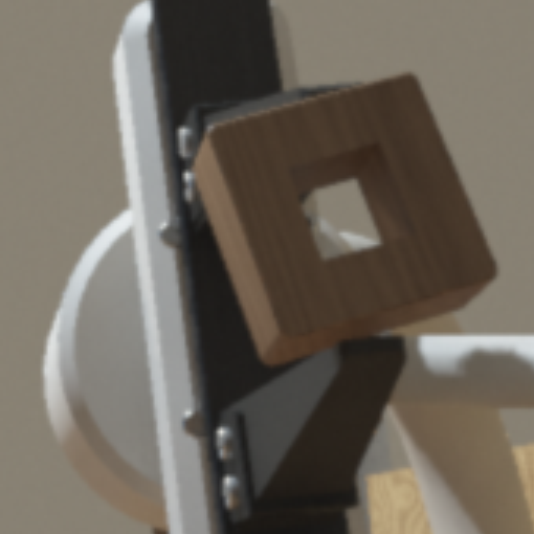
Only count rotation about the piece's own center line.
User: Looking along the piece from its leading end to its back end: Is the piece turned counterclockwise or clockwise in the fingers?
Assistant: Counterclockwise
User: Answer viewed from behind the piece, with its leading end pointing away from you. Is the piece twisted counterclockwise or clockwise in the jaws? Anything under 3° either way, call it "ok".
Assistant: Clockwise
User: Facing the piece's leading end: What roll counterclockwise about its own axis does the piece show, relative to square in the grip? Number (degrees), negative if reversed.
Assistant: 11
